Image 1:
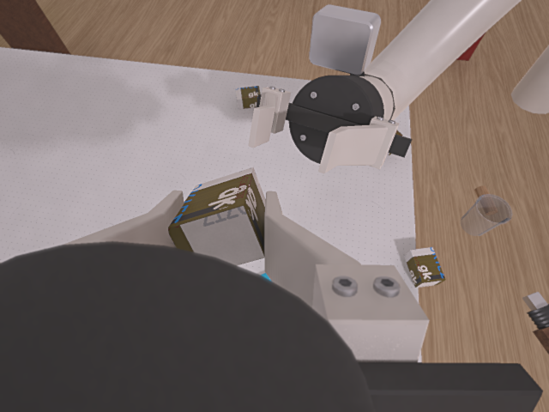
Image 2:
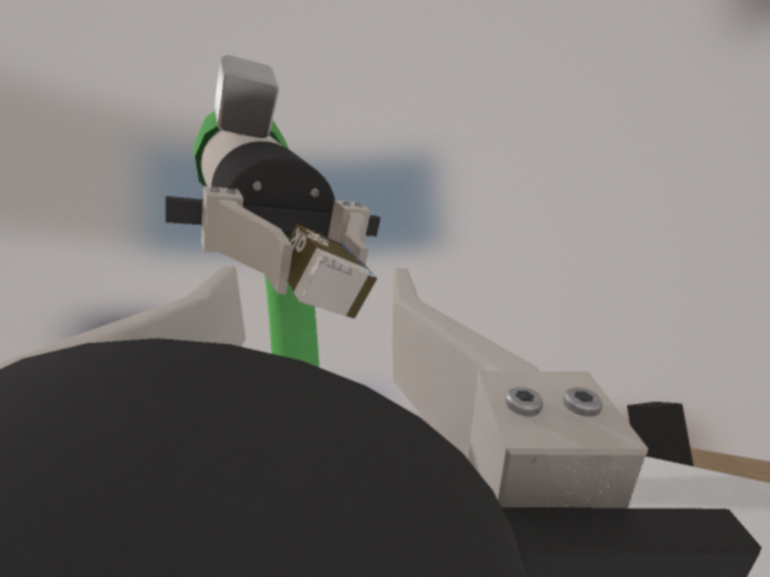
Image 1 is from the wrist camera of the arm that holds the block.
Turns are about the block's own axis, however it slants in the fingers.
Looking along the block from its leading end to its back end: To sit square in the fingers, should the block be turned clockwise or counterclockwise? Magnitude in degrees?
Counterclockwise, 19 degrees
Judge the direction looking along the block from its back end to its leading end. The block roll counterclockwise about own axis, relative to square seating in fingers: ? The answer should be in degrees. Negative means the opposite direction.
19
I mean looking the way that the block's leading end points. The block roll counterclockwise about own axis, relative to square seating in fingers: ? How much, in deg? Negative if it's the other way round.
19
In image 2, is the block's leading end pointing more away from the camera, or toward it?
Toward
